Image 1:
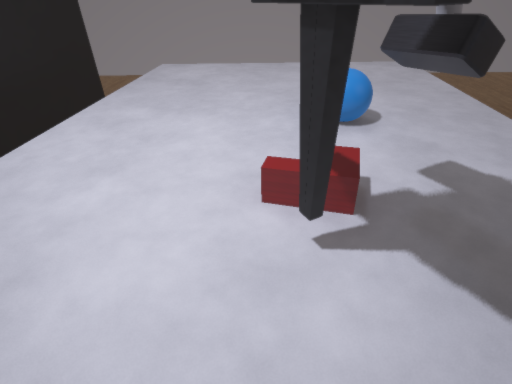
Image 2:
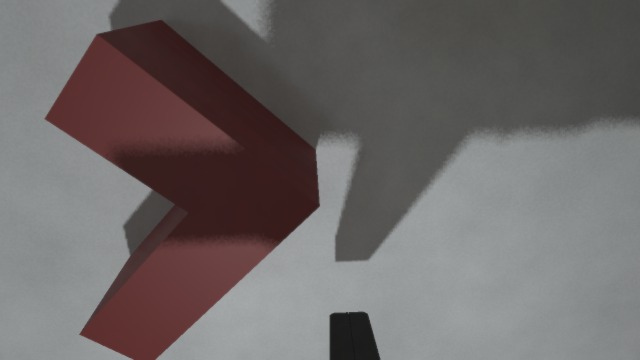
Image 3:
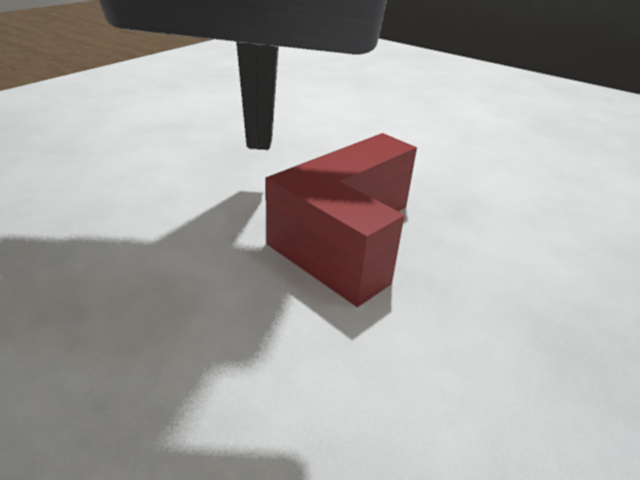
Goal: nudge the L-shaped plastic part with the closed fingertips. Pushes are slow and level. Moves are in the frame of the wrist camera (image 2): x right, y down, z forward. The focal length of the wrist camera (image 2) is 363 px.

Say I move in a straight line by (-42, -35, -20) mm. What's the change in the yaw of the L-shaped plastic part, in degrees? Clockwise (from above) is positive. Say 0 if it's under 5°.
0
